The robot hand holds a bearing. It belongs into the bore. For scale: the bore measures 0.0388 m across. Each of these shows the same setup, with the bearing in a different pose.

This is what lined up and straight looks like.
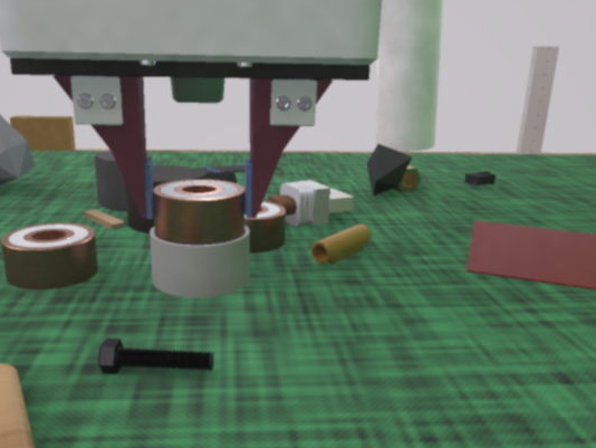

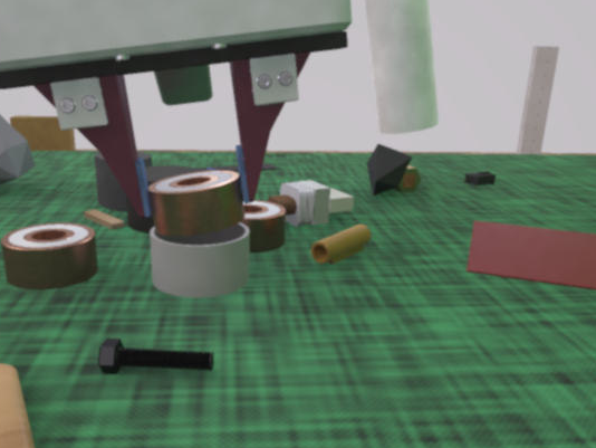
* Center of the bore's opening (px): (200, 230)
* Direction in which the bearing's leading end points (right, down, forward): [0.12, 0.94, 0.32]

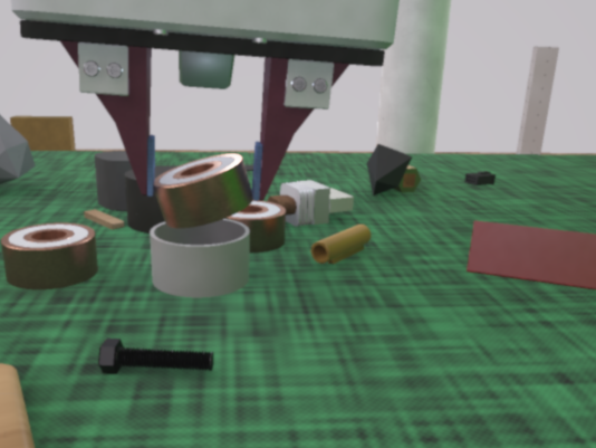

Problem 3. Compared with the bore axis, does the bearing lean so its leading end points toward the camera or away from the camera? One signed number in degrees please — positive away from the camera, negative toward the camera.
+2
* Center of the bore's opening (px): (200, 230)
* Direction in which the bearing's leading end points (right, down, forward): [0.25, 0.89, 0.37]

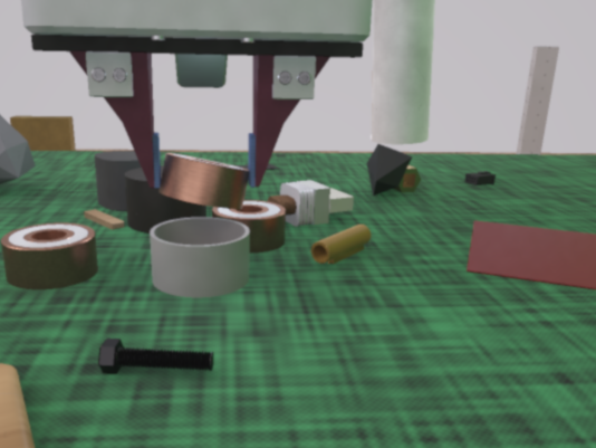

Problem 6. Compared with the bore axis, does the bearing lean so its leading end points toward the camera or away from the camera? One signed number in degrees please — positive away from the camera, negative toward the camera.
-8
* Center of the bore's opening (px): (200, 230)
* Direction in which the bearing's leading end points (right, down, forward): [-0.21, 0.97, 0.16]

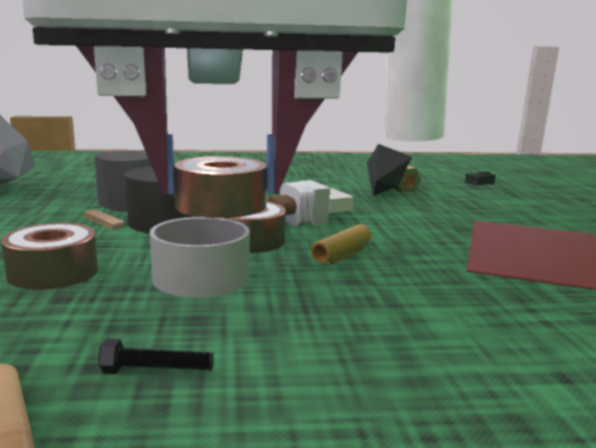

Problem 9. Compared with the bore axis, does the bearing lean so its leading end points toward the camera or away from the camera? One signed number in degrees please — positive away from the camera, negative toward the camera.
0
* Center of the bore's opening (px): (200, 230)
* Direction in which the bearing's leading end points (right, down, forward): [-0.02, 0.95, 0.32]

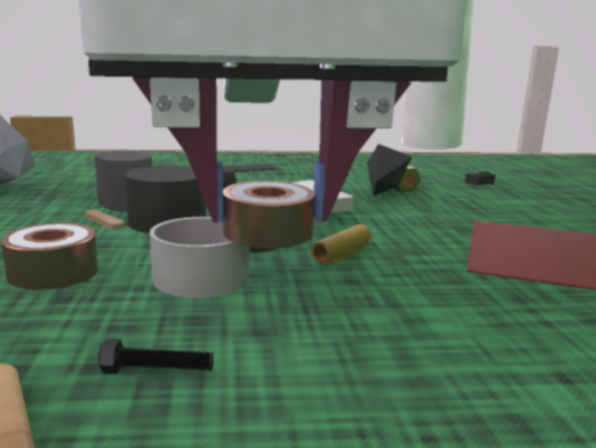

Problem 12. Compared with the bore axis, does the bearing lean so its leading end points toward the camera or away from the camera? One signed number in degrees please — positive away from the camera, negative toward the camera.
+2
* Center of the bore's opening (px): (200, 230)
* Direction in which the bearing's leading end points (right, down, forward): [-0.02, 0.94, 0.35]

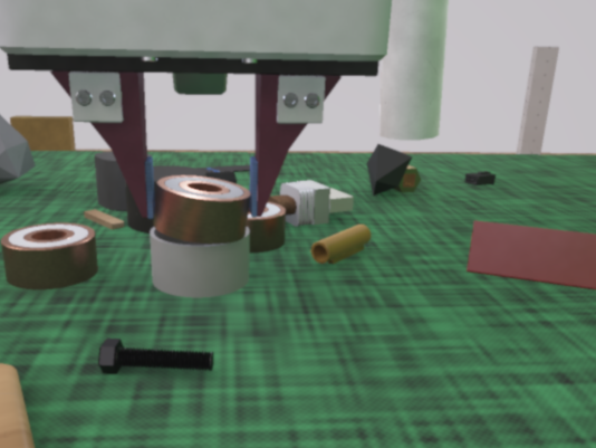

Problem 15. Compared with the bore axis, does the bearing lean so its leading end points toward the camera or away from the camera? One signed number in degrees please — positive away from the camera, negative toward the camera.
+1
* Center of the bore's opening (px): (200, 230)
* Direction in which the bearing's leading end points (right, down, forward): [-0.15, 0.94, 0.32]
